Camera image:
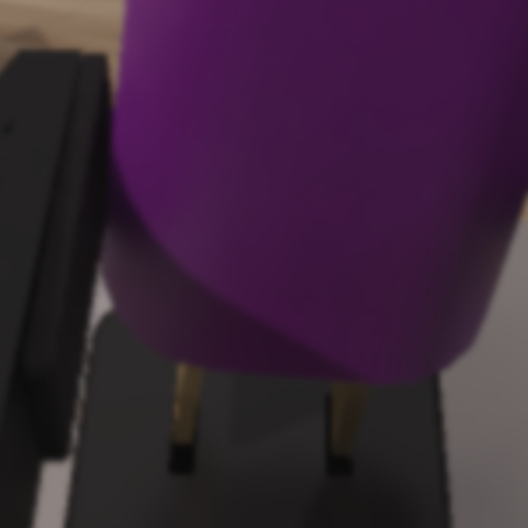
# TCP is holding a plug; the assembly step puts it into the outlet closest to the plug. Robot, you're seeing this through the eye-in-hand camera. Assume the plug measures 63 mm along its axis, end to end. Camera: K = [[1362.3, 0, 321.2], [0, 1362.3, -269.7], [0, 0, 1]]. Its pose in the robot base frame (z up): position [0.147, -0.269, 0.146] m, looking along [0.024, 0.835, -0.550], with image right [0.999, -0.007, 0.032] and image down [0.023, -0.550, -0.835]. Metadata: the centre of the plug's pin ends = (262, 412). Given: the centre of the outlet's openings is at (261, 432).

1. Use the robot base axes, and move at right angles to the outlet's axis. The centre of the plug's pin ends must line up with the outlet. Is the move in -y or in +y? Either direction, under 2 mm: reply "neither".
neither
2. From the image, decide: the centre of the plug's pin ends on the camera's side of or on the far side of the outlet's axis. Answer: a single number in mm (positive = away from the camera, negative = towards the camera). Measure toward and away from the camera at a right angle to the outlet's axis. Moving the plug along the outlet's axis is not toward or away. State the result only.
0
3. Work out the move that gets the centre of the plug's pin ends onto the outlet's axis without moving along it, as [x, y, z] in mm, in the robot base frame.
[-0.1, 0.0, 0.0]
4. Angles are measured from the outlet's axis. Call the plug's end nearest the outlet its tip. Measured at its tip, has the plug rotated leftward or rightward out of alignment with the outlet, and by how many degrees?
Leftward, 7°
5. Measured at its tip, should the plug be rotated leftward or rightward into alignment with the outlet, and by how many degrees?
Rightward, 7°
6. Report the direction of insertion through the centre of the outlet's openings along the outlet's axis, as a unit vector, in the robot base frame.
[0.00, 0.00, -1.00]
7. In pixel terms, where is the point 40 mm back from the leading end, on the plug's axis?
(337, 68)
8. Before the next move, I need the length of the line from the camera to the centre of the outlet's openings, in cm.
12.6 cm
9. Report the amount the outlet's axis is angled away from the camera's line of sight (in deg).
29°
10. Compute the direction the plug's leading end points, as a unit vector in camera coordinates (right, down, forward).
[-0.15, 0.83, 0.54]
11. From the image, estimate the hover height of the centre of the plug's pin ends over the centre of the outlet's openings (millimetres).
3 mm
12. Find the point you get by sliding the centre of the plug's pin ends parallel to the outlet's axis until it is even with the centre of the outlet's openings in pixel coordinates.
(262, 432)
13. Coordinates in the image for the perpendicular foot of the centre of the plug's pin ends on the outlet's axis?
(261, 413)
